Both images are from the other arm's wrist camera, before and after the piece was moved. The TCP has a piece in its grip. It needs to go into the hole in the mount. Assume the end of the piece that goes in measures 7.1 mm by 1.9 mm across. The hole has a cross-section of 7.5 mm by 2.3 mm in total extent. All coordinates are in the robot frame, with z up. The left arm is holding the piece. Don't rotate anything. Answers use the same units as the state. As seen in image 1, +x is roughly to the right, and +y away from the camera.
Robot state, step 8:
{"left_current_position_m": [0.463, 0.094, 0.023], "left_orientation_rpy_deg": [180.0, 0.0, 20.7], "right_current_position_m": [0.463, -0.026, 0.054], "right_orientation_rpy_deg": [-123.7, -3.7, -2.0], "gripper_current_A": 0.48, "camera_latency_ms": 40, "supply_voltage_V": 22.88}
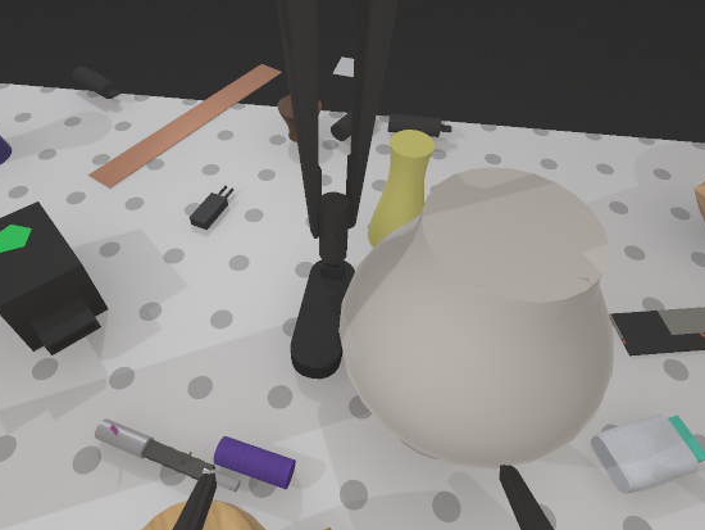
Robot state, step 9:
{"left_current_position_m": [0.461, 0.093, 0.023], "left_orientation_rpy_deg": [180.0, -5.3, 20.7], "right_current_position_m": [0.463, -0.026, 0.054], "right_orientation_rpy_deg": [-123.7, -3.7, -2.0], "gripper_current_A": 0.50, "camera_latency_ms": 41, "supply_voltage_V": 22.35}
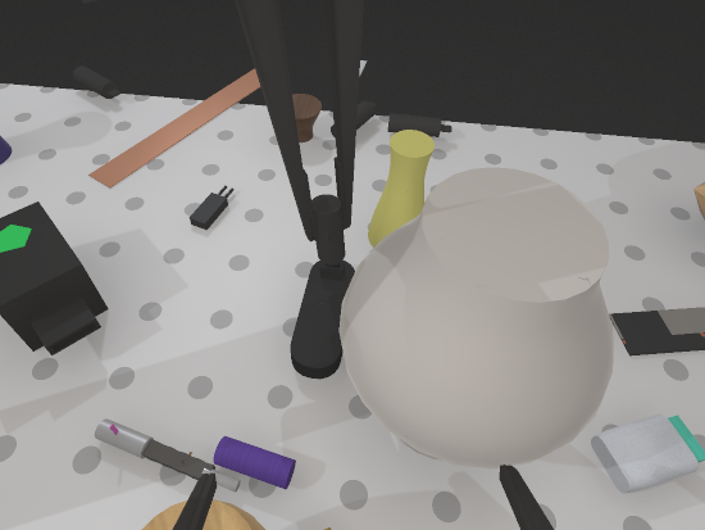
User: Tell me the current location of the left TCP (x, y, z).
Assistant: [0.461, 0.093, 0.023]
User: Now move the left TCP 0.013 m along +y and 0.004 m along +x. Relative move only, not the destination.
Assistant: [0.004, 0.013, 0.000]
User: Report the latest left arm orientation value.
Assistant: [180.0, -5.3, 20.7]
